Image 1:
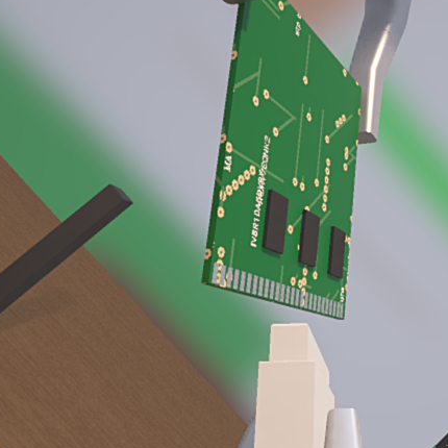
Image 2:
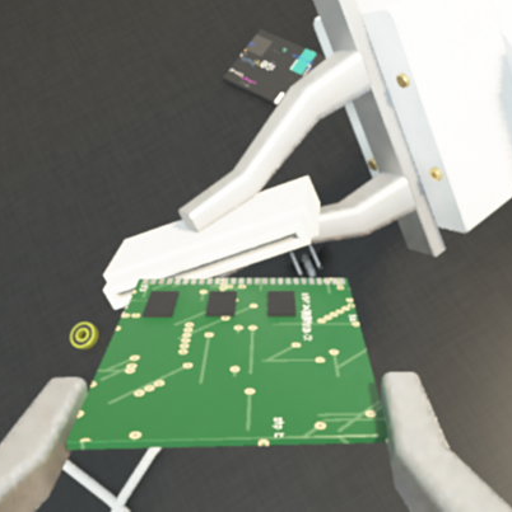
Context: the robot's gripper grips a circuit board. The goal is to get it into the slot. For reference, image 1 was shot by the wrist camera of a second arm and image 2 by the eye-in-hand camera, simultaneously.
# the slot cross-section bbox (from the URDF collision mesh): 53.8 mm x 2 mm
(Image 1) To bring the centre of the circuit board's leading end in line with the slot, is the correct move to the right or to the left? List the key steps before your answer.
Leading end at x=286, y=305, slot at x=306, y=351
Gap along the axis ≈ 8.0 mm
Pushed straight in, it lands at x=285, y=342
Its miss has a component of 21.5 px to the left
Scale that way ≈ 4.59 px/mm
Offset = 21.5 / 4.59 = 4.7 mm
Answer: Right
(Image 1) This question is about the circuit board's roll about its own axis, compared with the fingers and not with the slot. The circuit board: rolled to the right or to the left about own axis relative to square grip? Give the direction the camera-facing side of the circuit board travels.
Left
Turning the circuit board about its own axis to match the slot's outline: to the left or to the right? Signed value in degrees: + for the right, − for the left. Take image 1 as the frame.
24
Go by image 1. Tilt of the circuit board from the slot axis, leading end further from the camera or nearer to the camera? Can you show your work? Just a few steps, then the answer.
Leading end at x=286, y=305
50 mm back along its center line: x=307, y=93
If it were straight, that would be at x=294, y=108
The difference has a component of 17.1 px nearer to the camera
At about 2.46 px/mm, that's 17.1 / 2.46 = 7.0 mm
Its tail end leans asin(7.0 / 50) = 8° that way, so its leading end points further from the camera
Answer: Further
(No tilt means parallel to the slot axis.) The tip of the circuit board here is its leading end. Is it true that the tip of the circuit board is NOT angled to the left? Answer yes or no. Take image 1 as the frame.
no
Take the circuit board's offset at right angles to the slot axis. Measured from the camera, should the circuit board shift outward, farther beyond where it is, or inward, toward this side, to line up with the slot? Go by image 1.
Outward
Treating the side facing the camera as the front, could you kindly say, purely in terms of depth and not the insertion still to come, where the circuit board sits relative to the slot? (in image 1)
In front of it
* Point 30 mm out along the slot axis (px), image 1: x=309, y=230
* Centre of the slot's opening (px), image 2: x=204, y=268
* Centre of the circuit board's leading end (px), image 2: x=244, y=280
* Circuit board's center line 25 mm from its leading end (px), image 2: x=240, y=326
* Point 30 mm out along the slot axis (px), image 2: x=181, y=333
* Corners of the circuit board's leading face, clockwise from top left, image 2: x=141, y=277, x=344, y=277, x=343, y=283, x=141, y=283
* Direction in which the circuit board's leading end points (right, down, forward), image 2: [-0.09, -0.26, 0.96]
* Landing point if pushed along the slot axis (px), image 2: x=248, y=265
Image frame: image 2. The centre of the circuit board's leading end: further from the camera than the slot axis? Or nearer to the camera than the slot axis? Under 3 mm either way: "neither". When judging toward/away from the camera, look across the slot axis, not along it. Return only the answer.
Nearer
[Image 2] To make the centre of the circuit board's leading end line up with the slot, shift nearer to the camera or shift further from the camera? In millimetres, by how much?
4.4 mm further
